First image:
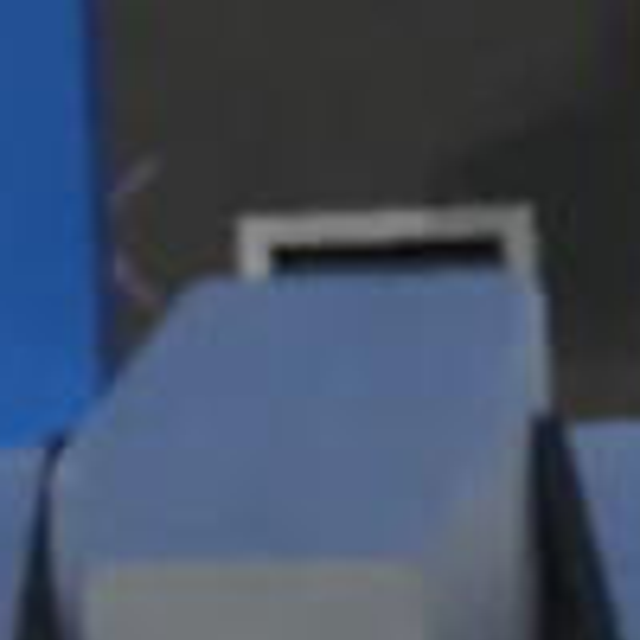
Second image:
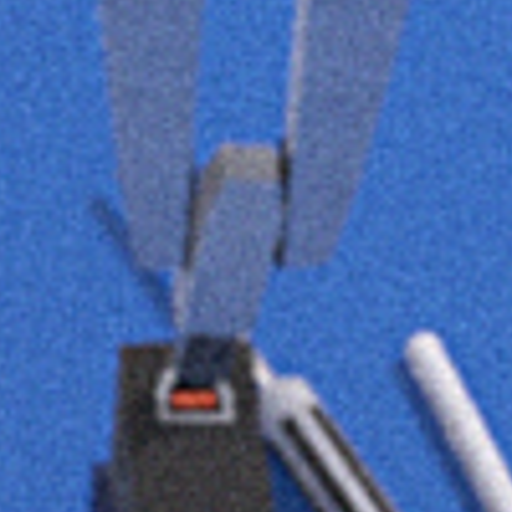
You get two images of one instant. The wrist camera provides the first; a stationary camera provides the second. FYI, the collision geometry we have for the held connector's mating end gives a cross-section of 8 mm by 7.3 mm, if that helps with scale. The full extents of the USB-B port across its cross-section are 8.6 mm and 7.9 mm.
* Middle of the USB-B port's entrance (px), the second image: x=194, y=395
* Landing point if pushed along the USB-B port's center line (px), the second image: x=194, y=398
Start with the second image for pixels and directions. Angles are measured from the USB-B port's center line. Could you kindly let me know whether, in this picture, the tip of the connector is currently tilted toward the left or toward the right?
The tip is tilted toward the left.
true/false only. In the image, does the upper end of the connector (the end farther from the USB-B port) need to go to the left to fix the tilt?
true
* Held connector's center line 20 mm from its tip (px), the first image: x=343, y=497
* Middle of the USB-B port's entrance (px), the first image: x=390, y=346
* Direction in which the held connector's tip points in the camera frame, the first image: [0.12, -0.18, 0.98]
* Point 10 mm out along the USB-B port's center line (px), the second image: x=198, y=349
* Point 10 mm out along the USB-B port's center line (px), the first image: x=399, y=402
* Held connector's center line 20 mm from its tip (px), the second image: x=222, y=272
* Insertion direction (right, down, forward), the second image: [-0.02, 0.69, 0.72]
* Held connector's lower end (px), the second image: x=198, y=366
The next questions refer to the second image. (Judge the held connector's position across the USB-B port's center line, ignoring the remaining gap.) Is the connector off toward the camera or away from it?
toward
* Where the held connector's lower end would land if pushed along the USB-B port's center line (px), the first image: x=388, y=327
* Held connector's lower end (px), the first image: x=395, y=365
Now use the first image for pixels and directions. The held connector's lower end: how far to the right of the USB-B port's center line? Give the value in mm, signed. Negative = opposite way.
-0.1
